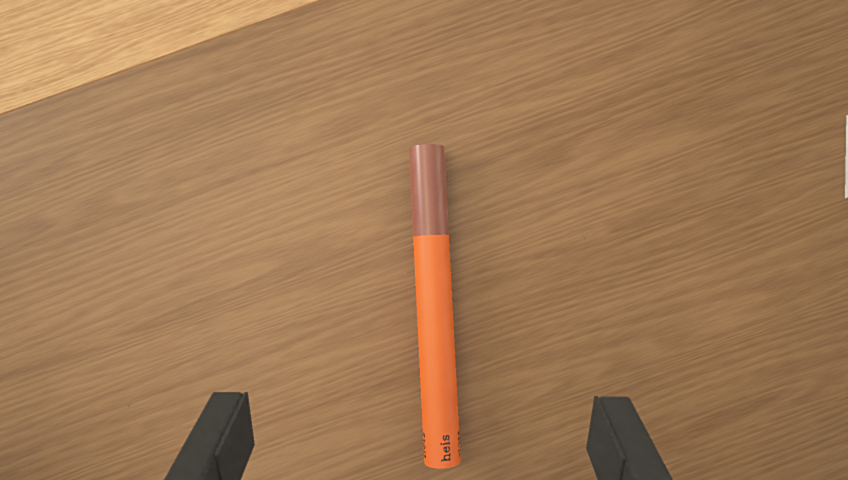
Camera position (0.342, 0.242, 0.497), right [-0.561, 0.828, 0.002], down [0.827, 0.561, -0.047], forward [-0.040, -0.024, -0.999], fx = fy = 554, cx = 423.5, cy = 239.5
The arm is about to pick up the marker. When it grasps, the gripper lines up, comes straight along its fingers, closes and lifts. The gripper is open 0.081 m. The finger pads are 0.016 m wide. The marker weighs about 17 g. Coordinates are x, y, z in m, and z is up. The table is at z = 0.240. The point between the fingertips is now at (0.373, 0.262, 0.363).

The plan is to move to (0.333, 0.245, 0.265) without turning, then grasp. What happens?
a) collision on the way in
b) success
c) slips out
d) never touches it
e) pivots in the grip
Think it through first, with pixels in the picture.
Open fingertips: (343, 252) and (536, 254)
Their height above the table: 0.025 m
Way in: clear.
Between the pads: nothing. They close 0.006 m short of it.
Answer: d

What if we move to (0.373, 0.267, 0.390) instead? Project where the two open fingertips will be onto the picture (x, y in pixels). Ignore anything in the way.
(228, 473) and (655, 478)

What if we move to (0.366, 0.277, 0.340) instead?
(333, 405) and (622, 408)
